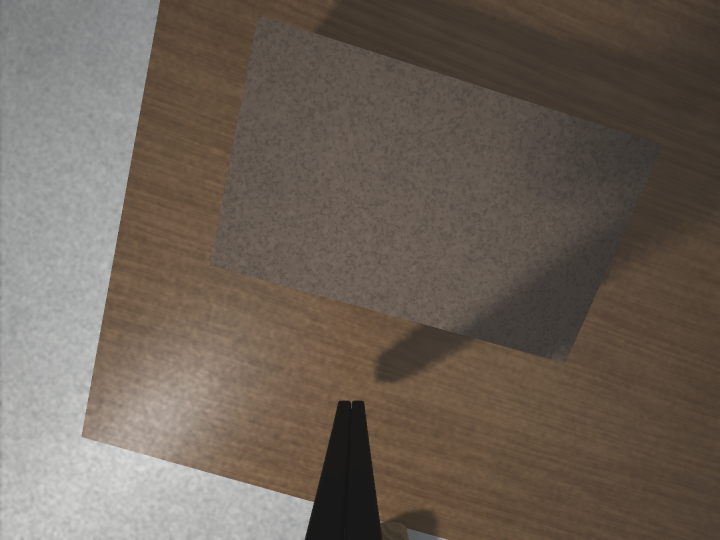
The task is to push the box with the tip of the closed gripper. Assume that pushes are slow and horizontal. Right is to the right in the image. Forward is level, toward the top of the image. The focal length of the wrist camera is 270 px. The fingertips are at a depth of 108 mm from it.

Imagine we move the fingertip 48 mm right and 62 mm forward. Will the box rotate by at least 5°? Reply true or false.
true
